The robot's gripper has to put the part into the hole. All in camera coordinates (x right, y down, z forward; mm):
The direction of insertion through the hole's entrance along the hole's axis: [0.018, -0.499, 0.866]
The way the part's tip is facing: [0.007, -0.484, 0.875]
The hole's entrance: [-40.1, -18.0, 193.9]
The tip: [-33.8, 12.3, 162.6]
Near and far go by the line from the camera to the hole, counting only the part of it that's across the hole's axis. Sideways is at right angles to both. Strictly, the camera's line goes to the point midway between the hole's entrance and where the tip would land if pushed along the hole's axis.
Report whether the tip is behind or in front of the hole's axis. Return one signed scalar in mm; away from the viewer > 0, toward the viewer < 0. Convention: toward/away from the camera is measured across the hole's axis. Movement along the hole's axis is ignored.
6.7

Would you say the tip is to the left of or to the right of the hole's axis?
right

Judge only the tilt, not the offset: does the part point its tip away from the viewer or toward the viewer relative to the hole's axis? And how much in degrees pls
1 degree away
